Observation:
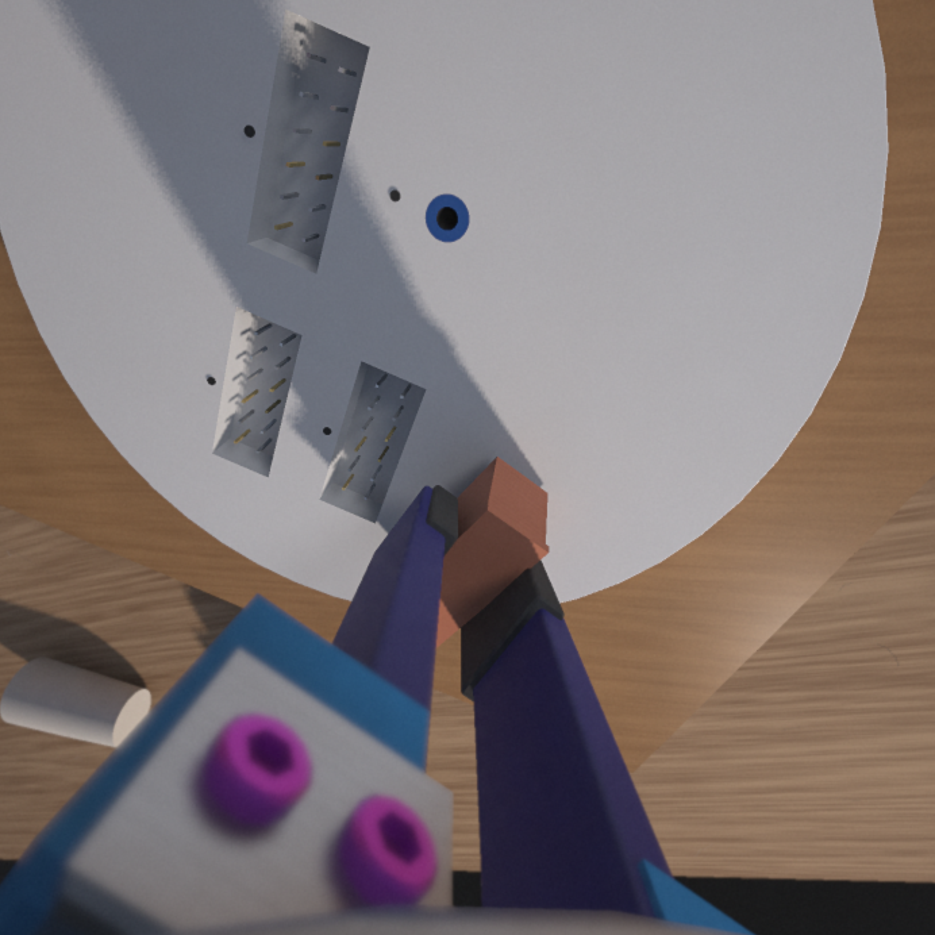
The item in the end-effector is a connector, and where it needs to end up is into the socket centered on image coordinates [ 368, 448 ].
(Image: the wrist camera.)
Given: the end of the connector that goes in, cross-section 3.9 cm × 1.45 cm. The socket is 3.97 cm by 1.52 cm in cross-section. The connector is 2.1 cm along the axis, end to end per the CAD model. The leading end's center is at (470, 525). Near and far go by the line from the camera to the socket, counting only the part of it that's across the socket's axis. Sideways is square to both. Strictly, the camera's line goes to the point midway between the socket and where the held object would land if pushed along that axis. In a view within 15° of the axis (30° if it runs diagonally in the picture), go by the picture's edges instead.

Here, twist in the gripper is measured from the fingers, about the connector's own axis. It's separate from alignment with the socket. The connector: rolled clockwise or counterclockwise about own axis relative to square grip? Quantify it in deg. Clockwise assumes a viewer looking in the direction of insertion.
clockwise, 2°
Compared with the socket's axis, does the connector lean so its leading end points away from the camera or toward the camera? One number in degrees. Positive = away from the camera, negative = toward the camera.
-1
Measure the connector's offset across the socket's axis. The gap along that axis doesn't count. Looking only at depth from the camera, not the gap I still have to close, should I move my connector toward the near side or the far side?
Toward the near side.
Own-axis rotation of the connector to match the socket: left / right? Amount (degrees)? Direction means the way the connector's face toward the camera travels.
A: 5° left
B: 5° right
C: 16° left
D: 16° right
C
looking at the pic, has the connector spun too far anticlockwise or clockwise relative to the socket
clockwise
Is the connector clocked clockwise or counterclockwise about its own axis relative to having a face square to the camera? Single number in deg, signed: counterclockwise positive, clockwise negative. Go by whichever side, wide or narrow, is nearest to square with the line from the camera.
-27
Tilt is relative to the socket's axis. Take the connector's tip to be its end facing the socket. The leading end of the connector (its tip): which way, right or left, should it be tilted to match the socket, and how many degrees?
Right, 3°
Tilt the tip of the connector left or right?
Right
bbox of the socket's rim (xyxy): [319, 361, 426, 523]
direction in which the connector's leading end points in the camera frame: [0.16, -0.51, 0.84]
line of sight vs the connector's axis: 39°
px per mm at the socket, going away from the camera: 3.6
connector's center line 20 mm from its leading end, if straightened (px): (454, 580)
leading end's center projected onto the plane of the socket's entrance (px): (471, 523)
